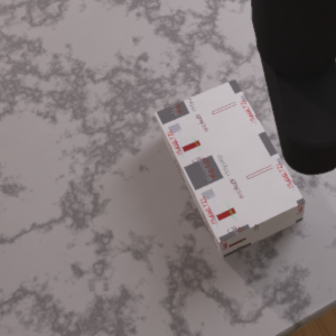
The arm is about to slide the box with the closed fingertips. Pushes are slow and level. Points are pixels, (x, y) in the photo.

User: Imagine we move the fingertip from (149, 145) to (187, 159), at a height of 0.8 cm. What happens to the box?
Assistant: It slides, and turns clockwise by about 15° (seen from above).
